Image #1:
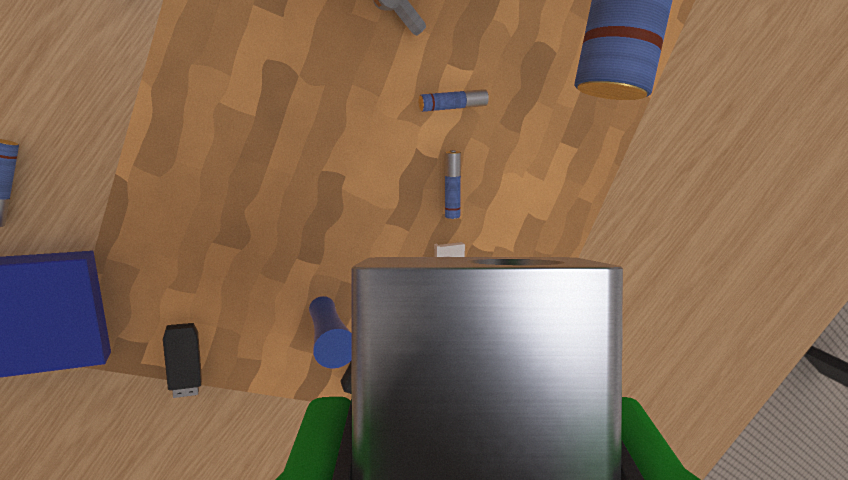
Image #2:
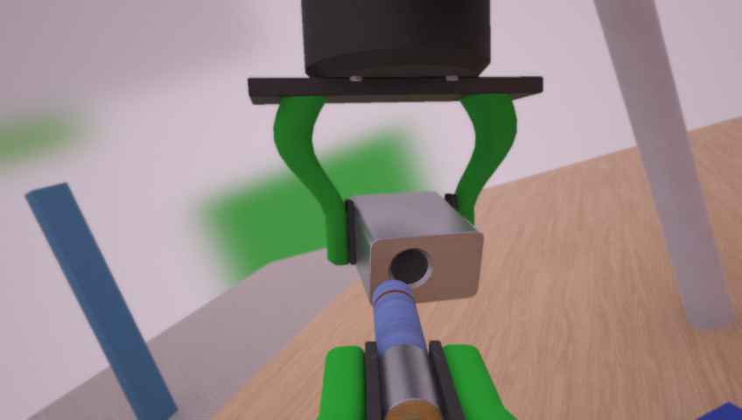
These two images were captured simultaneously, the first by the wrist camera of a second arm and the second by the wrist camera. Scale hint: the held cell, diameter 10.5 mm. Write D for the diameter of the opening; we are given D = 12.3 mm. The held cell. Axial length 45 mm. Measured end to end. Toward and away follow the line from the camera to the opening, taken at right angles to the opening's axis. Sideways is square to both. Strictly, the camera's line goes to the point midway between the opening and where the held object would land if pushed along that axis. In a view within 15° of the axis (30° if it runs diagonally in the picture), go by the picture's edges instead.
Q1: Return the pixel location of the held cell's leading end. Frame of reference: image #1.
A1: (611, 91)

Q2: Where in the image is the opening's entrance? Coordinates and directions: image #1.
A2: (515, 261)

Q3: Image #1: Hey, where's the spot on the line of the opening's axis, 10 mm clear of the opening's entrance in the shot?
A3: (515, 197)

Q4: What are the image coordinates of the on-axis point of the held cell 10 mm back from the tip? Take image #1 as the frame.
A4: (627, 19)

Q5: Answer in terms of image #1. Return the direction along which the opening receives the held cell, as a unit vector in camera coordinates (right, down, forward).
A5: [0.00, 1.00, 0.02]

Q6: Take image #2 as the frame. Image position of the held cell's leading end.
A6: (392, 297)

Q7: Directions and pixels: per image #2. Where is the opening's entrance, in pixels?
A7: (410, 269)

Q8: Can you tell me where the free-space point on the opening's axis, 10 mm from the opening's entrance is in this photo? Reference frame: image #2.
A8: (420, 285)

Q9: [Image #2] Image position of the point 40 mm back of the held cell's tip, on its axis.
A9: (410, 409)

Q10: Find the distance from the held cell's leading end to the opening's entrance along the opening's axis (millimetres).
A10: 24 mm

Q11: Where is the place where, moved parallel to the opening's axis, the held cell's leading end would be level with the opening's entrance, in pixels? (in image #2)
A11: (372, 255)

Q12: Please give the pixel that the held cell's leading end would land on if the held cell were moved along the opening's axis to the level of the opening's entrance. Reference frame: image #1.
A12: (609, 264)

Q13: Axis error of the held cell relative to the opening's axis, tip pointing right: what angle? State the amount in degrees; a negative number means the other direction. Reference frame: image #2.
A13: 7

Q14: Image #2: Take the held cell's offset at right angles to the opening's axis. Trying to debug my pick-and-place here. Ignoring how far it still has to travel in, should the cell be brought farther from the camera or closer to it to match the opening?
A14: Farther

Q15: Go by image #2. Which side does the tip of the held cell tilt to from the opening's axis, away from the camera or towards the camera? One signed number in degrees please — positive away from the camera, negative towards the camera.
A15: 9

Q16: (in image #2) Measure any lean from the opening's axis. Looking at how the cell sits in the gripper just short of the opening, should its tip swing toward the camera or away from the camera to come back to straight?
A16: Its tip should swing 9° toward the camera.
